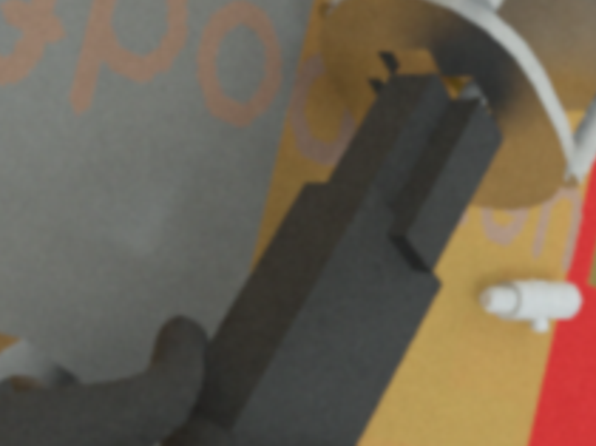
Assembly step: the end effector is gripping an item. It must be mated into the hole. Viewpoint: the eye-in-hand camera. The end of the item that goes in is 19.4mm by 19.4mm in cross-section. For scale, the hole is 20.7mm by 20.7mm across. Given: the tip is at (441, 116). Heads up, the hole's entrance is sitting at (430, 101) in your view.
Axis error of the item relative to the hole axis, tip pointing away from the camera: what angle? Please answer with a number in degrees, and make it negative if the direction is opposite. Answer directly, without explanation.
-1

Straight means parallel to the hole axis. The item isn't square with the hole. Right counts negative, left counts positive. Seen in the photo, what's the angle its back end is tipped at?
-3°

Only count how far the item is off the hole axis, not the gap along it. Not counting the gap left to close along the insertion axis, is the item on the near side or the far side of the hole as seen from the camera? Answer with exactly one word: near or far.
near

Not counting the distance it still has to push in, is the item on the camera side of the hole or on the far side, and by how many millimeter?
On the camera side, 3 mm.

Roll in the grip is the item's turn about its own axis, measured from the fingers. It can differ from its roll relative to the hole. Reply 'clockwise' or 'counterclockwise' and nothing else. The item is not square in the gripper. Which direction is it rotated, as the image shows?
clockwise

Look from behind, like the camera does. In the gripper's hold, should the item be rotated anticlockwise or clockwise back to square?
It should be rotated anticlockwise by 30 degrees.
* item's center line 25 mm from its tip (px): (368, 246)
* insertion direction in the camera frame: [0.51, -0.78, 0.35]
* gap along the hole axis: 3 mm
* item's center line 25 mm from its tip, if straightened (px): (361, 239)
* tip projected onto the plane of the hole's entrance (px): (451, 101)
